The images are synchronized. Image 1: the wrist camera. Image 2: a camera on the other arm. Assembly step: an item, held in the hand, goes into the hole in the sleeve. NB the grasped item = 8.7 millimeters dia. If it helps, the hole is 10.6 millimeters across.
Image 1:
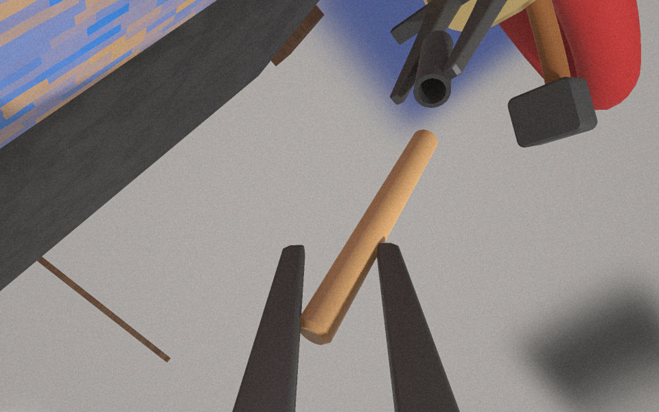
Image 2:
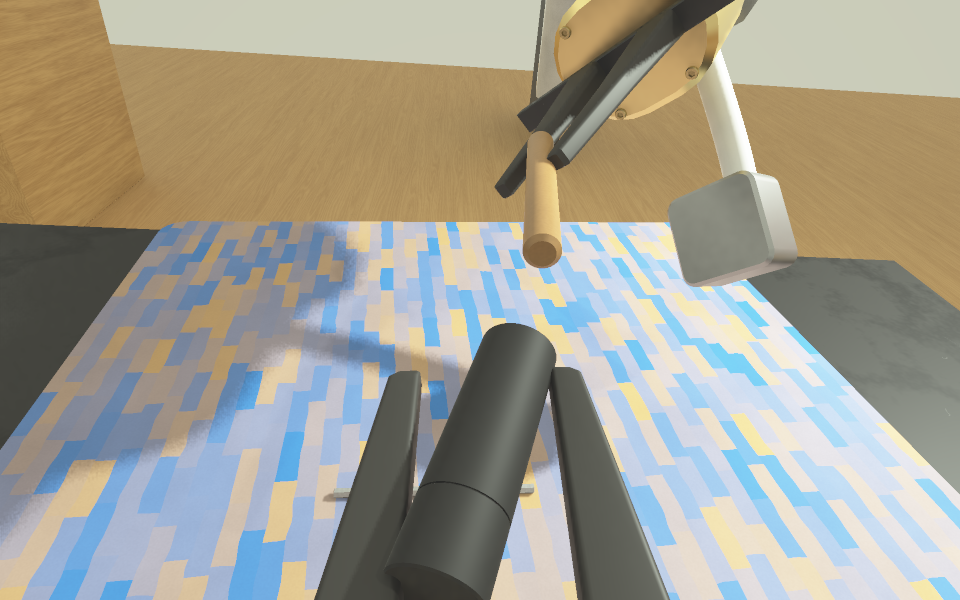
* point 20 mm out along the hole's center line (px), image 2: (541, 286)
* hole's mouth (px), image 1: (431, 91)
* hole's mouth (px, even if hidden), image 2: (518, 352)
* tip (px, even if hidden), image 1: (426, 138)
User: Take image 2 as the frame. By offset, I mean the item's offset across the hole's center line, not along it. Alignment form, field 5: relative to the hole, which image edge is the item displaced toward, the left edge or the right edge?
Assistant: Left edge
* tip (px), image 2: (542, 253)
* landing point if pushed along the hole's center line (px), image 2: (509, 342)
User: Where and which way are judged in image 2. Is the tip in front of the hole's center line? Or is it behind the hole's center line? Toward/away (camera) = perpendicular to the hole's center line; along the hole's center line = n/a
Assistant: in front
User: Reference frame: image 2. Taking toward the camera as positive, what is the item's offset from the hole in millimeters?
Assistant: 1.7 mm
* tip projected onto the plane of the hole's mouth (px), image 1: (431, 97)
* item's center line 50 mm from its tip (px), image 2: (541, 173)
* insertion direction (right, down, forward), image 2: [-0.29, 0.62, -0.73]
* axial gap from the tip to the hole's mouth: 28.6 mm
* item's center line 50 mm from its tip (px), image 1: (365, 242)
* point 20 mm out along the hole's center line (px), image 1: (428, 118)
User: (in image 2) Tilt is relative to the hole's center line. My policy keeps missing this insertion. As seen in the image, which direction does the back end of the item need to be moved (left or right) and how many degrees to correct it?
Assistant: Right, 10 degrees
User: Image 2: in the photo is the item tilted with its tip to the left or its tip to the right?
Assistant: right
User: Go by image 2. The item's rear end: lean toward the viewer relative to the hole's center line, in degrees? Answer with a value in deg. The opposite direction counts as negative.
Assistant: -10
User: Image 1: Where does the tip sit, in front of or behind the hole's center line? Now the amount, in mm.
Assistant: behind, 2.8 mm
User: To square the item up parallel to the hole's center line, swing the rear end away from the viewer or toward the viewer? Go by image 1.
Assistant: toward
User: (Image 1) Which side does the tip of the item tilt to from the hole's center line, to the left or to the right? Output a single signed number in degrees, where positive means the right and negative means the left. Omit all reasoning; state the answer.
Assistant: 14
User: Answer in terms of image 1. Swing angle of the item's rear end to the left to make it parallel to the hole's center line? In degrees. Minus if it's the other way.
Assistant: -14
